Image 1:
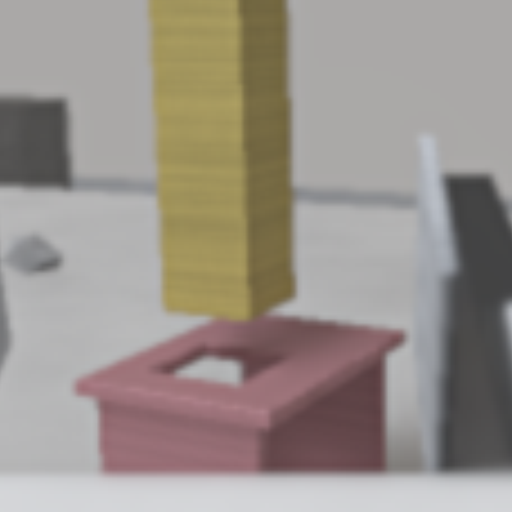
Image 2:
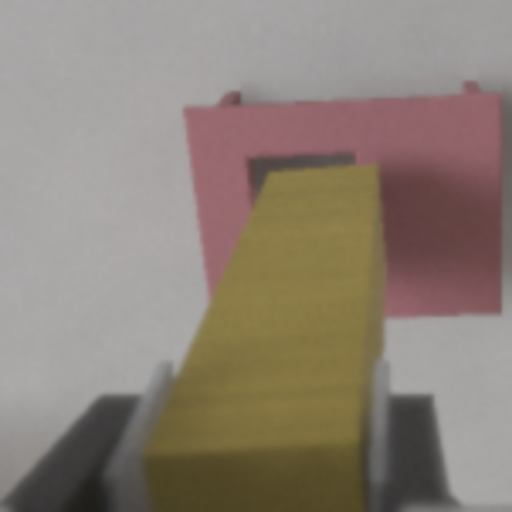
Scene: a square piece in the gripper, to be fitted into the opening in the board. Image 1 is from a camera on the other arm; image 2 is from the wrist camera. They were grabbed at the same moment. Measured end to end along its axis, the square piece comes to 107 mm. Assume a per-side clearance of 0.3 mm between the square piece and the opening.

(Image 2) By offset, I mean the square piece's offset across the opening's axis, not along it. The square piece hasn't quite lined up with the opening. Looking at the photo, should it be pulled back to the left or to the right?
It should be pulled back to the left.

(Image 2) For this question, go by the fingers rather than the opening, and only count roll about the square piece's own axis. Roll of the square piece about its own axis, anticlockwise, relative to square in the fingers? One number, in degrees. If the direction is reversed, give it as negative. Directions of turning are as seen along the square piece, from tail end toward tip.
4

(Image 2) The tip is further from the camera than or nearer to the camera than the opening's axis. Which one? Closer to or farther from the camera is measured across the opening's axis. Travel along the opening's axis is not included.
nearer

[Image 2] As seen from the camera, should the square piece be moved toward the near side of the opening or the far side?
far
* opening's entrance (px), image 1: (220, 362)
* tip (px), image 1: (230, 305)
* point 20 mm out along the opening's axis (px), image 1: (218, 263)
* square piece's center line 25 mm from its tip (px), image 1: (226, 180)
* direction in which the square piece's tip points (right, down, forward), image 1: [0.02, 0.98, 0.19]
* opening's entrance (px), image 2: (307, 208)
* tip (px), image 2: (329, 220)
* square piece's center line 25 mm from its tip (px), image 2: (320, 263)
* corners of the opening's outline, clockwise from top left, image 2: (249, 158), (355, 153), (362, 256), (260, 260)
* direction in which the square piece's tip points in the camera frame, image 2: [0.00, -0.46, 0.89]
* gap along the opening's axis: 10.4 mm
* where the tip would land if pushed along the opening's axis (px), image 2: (332, 205)
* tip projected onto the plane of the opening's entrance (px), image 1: (232, 355)

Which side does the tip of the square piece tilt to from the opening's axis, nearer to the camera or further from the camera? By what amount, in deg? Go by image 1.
0°
